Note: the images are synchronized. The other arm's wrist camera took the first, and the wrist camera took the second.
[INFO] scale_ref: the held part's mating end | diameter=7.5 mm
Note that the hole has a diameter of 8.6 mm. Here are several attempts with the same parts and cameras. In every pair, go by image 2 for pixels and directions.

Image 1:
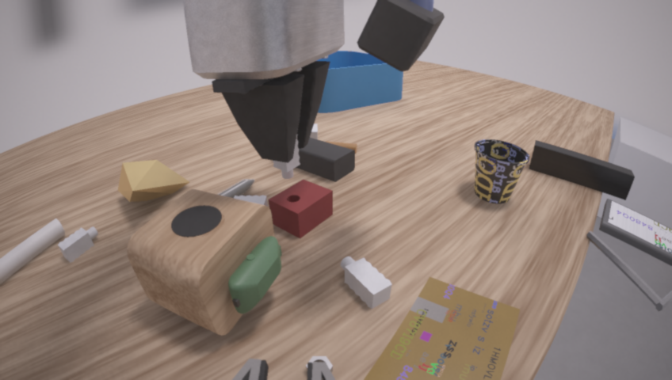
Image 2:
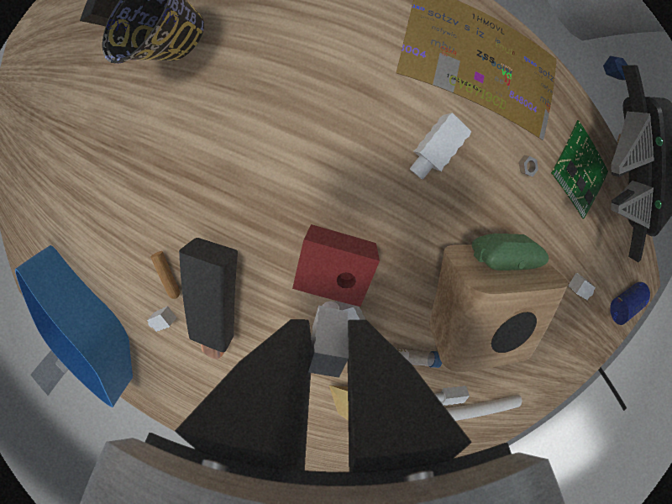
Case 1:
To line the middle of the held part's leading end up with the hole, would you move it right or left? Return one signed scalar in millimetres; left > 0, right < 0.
-6
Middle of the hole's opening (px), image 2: [346, 280]
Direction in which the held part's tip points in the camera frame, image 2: [0.01, -0.44, 0.90]

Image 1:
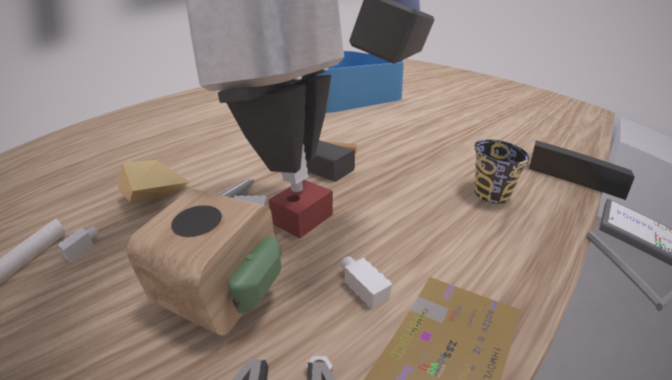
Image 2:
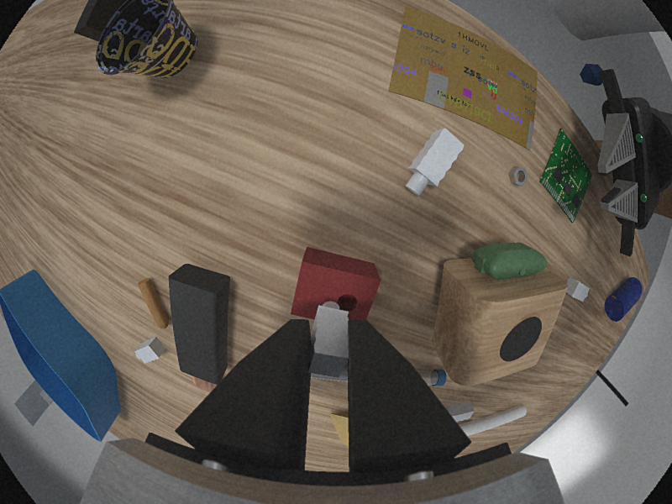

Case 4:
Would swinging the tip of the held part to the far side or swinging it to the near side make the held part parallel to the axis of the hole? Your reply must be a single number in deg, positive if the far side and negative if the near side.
7

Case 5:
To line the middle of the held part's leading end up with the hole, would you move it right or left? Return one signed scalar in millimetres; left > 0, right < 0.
-7
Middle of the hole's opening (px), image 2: [347, 303]
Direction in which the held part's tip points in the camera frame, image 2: [0.01, -0.44, 0.90]

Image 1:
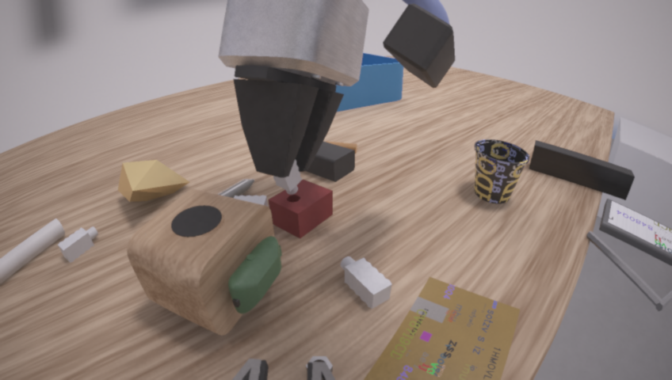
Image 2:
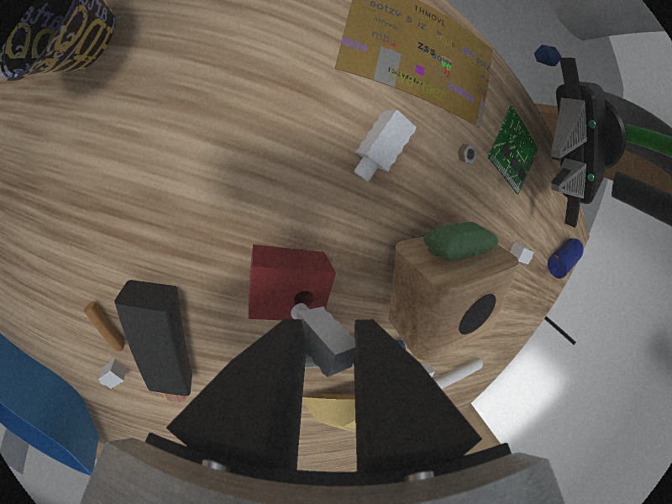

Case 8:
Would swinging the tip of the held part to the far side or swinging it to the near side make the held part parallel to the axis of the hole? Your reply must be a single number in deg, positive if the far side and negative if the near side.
5

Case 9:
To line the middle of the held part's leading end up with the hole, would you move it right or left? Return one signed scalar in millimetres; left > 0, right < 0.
-4
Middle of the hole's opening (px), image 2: [304, 299]
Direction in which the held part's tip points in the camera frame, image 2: [-0.60, -0.41, 0.69]

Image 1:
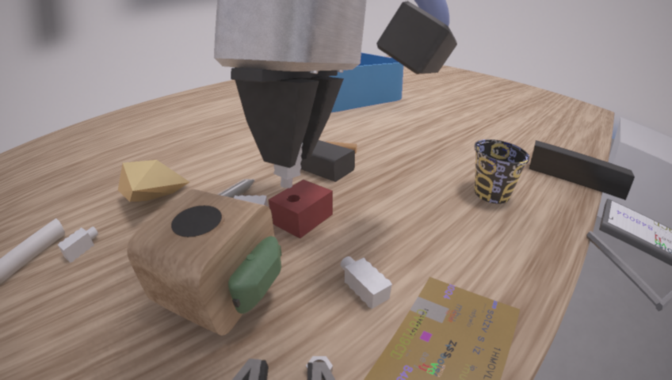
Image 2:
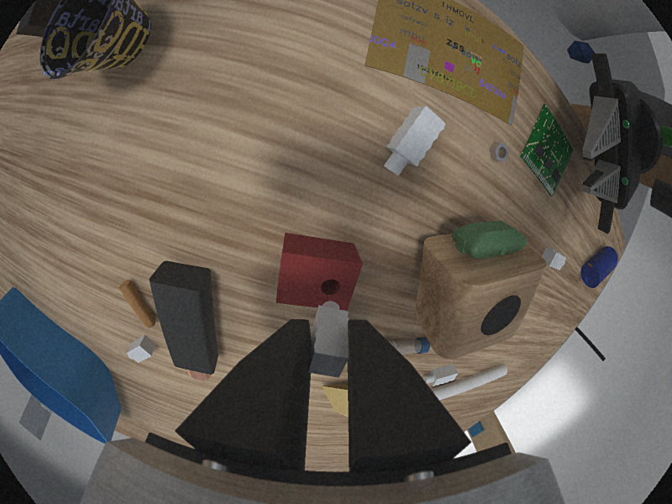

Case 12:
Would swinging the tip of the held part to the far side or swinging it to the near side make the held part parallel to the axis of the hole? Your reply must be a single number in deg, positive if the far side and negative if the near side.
-4

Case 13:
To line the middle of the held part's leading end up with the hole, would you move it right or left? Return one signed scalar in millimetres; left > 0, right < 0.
-2
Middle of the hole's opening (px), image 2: [330, 287]
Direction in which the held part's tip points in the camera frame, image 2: [0.01, -0.44, 0.90]
